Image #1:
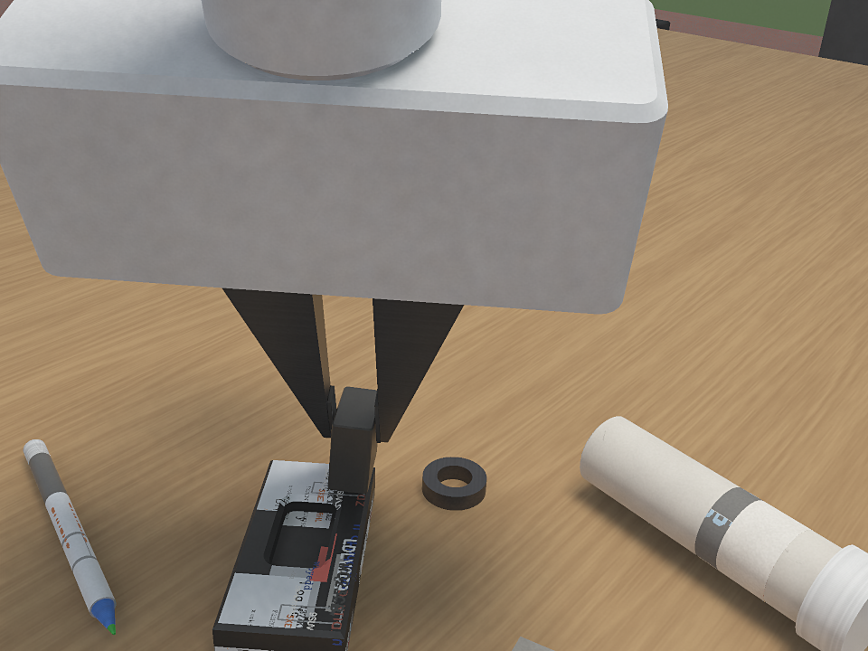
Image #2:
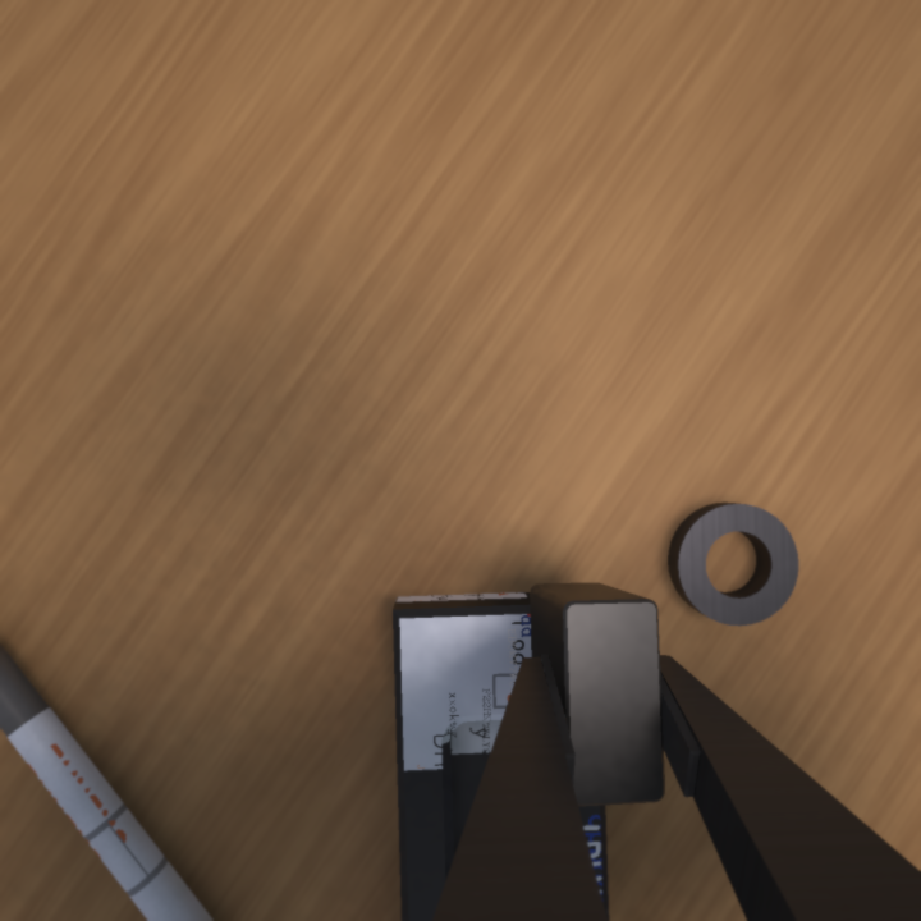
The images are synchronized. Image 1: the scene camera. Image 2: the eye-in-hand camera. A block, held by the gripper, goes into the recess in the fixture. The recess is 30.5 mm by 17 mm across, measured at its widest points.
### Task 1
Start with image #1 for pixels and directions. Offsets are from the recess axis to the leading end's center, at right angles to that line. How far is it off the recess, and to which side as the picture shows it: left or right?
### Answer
16 mm to the right

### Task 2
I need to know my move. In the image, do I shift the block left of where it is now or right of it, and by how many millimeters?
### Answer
Left of it, 16 mm

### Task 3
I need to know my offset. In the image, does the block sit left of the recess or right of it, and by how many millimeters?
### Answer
Right of it, 16 mm

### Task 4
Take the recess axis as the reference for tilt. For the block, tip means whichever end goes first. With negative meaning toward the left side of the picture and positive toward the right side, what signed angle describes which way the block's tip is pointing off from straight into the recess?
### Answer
-4°

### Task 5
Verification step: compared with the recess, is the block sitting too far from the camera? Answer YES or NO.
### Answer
YES

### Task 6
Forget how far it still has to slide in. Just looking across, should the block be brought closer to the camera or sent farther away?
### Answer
closer

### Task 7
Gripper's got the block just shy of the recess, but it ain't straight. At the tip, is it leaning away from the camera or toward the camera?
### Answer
Toward

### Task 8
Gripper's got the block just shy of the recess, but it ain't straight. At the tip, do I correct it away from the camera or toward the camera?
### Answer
Away
